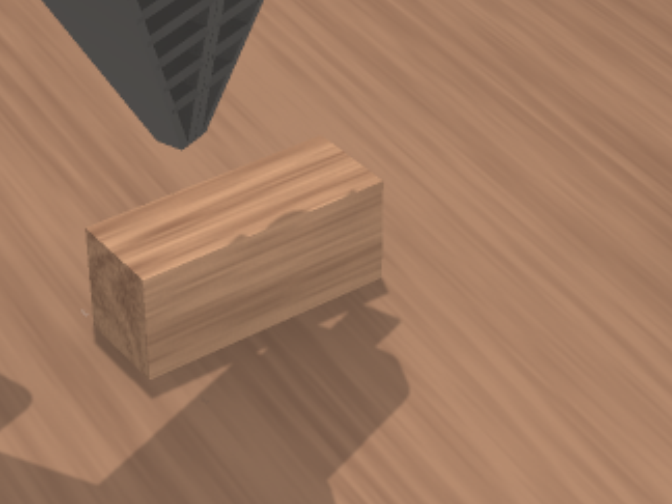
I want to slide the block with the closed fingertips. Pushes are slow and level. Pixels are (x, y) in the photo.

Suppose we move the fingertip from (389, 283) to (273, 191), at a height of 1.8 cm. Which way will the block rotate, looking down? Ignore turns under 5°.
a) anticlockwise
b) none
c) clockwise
a
